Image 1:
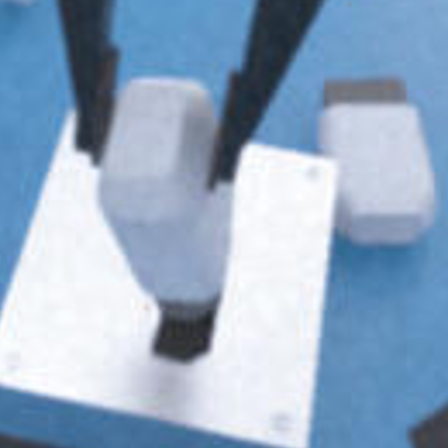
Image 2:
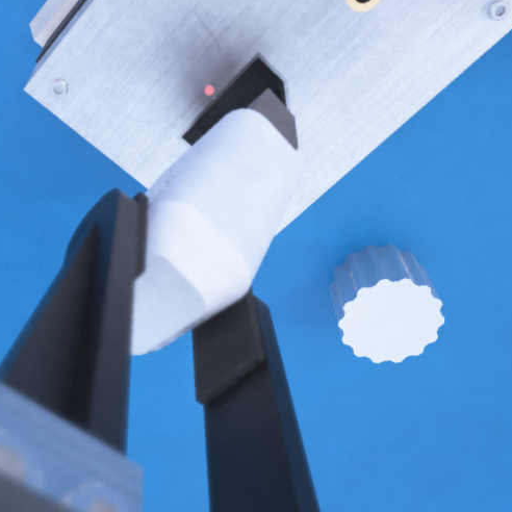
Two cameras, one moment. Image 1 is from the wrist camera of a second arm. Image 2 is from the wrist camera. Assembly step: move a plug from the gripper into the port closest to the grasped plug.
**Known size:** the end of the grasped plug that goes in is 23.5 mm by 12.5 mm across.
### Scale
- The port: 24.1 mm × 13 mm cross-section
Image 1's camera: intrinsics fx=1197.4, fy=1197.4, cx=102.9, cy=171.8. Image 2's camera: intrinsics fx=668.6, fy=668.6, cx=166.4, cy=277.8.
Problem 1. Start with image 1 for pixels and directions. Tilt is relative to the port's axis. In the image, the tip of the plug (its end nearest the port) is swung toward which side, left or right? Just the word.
right
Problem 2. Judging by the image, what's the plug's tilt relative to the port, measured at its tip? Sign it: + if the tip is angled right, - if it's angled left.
14°
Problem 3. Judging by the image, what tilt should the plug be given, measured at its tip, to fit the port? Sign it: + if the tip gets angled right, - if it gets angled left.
-14°
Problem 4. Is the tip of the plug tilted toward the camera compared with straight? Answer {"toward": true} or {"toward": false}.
{"toward": false}
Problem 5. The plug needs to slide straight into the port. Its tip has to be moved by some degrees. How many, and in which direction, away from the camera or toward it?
16 degrees, toward the camera.
